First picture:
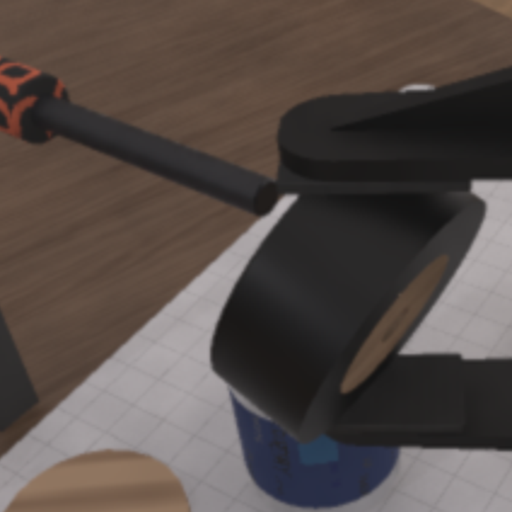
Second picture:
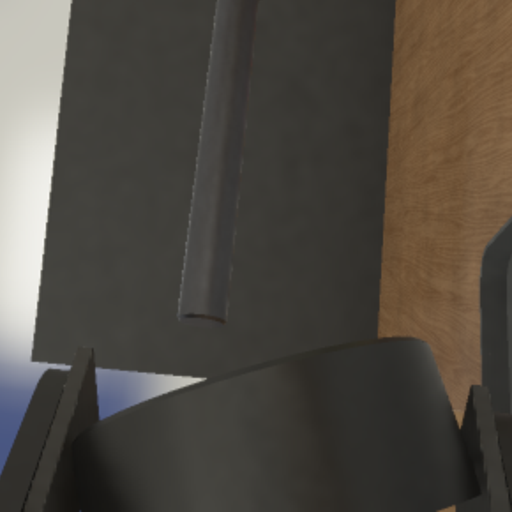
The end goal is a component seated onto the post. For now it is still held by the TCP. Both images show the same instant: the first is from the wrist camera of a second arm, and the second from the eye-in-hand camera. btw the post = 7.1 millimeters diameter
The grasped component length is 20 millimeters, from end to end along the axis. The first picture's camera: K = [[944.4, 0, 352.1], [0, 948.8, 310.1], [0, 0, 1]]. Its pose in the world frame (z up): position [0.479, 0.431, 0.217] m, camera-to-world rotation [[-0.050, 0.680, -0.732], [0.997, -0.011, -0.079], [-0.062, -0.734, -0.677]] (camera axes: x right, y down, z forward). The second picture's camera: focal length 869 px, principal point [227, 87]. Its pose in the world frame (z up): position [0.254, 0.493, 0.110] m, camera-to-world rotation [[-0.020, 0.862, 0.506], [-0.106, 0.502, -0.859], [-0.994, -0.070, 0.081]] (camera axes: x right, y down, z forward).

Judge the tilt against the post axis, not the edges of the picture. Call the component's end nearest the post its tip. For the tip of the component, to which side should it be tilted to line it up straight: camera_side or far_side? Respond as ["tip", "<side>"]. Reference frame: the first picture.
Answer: ["tip", "far_side"]

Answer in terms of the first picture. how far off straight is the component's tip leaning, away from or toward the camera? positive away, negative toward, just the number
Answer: -15°

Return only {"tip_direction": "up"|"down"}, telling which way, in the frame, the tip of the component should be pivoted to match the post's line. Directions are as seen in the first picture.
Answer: {"tip_direction": "down"}

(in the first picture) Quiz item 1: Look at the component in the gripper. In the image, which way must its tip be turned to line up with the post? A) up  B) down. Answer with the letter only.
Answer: B

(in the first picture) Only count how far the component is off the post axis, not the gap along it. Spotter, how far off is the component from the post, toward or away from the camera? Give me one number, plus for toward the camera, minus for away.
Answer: -4.5 mm

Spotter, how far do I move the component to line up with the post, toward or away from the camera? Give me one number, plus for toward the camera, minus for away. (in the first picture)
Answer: +4.5 mm
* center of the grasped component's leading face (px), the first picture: [306, 256]
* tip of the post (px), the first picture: [268, 198]
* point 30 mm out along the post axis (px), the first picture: [413, 255]
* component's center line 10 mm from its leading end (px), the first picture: [351, 290]
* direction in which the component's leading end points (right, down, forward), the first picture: [-0.78, -0.60, 0.20]
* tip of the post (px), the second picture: [201, 322]
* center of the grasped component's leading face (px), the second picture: [251, 394]
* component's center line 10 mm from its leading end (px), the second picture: [271, 470]
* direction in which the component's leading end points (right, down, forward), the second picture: [-0.26, -0.86, 0.44]
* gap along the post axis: 8.9 mm
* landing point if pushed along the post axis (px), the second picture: [257, 330]
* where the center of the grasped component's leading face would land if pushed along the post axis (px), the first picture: [267, 240]

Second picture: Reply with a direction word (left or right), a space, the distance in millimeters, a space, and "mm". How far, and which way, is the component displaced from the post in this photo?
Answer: right 8.1 mm

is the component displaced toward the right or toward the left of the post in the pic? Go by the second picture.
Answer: toward the right
